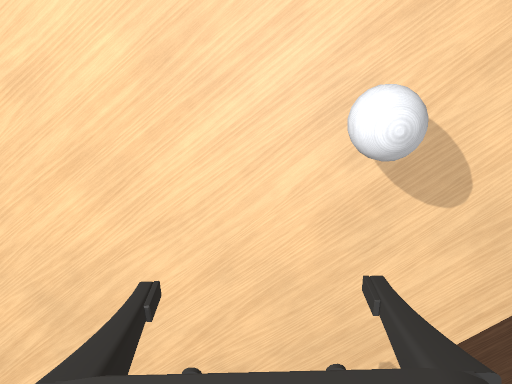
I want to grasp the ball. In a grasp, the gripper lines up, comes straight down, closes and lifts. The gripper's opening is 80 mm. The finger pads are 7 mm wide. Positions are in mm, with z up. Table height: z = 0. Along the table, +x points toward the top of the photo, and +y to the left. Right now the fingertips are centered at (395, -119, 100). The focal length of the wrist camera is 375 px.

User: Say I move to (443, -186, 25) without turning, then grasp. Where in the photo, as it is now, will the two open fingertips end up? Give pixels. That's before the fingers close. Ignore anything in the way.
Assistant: (310, 127) and (459, 122)

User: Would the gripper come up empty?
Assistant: No
